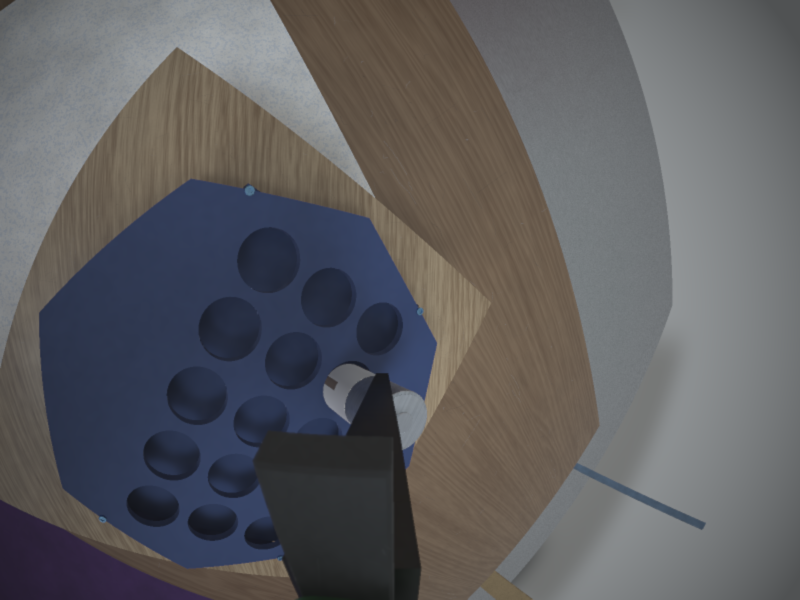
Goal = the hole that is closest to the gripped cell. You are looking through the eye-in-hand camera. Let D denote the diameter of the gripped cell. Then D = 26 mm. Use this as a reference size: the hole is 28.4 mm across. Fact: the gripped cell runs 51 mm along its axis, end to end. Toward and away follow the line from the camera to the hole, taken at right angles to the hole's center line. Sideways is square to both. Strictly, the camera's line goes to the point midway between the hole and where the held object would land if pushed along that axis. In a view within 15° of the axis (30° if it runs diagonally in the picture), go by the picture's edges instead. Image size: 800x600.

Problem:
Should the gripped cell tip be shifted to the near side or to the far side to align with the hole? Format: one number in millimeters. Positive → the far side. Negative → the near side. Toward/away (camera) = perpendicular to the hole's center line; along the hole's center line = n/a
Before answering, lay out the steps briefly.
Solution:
Tip at x=346, y=388, hole at x=348, y=386
Gap along the axis ≈ 1.5 mm
Pushed straight in, it lands at x=345, y=387
Its miss has a component of 2.2 px to the near side
Scale that way ≈ 1.58 px/mm
Offset = 2.2 / 1.58 = 1.4 mm
So: 1.4

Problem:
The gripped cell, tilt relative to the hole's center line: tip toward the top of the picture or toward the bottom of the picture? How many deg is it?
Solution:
down, 4°

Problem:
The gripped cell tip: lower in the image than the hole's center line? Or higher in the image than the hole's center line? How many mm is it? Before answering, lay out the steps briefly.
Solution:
Tip at x=346, y=388, hole at x=348, y=386
Gap along the axis ≈ 1.5 mm
Pushed straight in, it lands at x=345, y=387
Its miss has a component of 2.8 px toward the bottom of the picture
Scale that way ≈ 1.92 px/mm
Offset = 2.8 / 1.92 = 1.5 mm
So: lower, 1.5 mm

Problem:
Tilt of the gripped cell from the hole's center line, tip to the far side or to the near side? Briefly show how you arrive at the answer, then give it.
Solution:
Tip at x=346, y=388
50 mm back along its center line: x=401, y=422
If it were straight, that would be at x=402, y=434
The difference has a component of 7.7 px to the near side
At about 1.72 px/mm, that's 7.7 / 1.72 = 4.5 mm
Its rear end leans asin(4.5 / 50) = 5° that way, so its tip points to the far side
So: far side

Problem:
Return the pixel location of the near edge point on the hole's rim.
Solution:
x=330, y=371

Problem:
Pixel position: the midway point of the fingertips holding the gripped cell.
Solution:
x=383, y=410

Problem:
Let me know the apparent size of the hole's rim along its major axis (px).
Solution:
54 px

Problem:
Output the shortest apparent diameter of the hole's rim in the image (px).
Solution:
44 px

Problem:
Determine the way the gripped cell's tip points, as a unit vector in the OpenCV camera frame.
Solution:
[-0.55, -0.08, 0.83]
